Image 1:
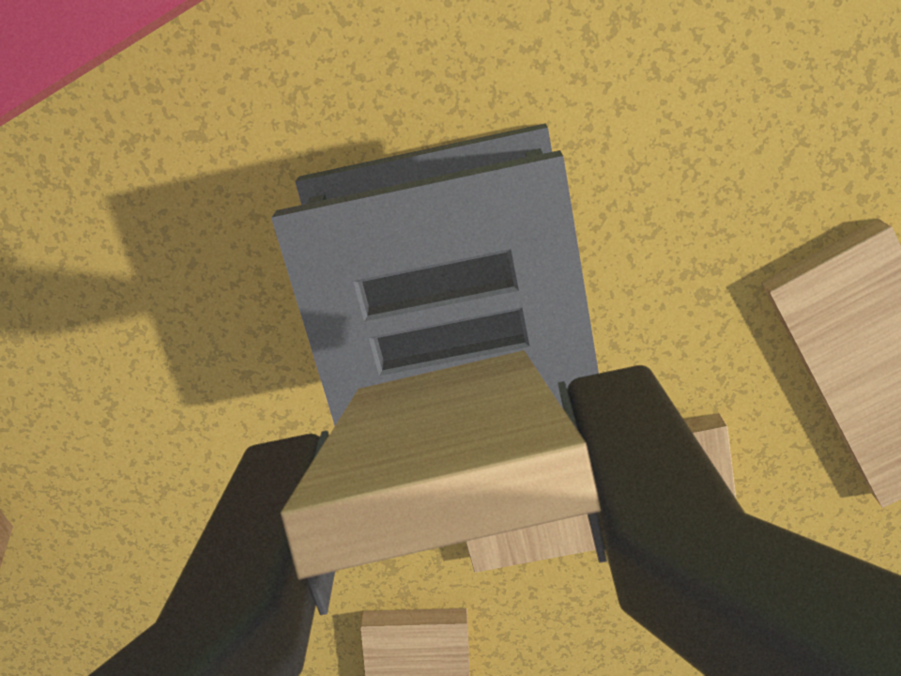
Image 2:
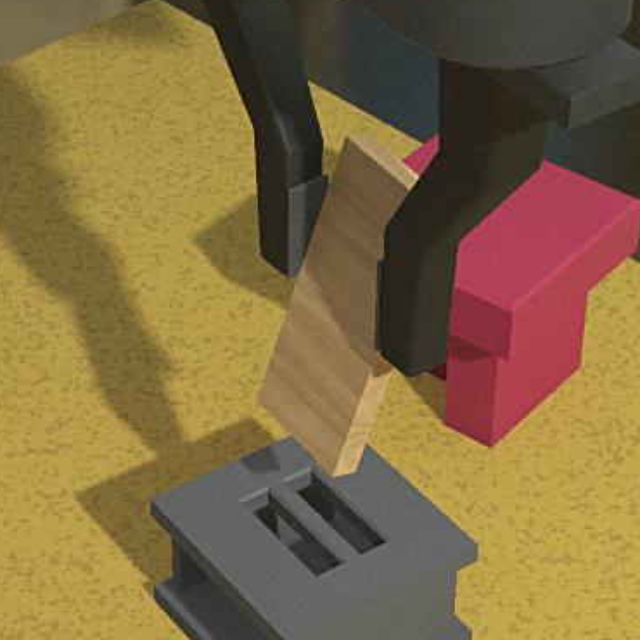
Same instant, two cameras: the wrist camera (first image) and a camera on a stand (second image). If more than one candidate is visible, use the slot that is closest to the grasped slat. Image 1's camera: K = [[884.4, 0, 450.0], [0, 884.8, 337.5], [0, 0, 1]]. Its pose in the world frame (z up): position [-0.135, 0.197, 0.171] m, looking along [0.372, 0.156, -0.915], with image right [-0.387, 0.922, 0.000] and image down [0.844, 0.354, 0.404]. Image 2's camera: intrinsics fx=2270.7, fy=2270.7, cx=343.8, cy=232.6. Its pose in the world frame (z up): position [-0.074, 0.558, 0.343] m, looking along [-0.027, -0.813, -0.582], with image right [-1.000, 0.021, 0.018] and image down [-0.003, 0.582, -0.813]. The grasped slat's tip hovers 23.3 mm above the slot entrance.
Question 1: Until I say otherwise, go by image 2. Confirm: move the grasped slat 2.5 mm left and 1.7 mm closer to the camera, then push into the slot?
Not yet. Swing the grasped slat's back end 16° left and 7° closer to the camera, pivoting on its tip. Then make that move, and slide it straight in.
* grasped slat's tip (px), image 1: (445, 387)
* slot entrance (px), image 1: (449, 342)
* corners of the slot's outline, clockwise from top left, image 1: (373, 340), (519, 311), (525, 344), (381, 372)
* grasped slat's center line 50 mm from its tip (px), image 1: (442, 476)
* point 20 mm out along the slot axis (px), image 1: (449, 394)
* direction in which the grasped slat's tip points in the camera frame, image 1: [0.00, -0.11, 0.99]
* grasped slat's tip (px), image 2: (304, 436)
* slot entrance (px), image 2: (291, 530)
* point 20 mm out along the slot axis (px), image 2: (292, 454)
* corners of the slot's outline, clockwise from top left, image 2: (242, 500), (268, 488), (342, 561), (316, 574)
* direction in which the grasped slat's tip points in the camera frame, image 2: [-0.29, 0.84, 0.45]
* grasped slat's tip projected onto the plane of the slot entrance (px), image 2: (304, 524)
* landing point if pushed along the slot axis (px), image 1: (446, 326)
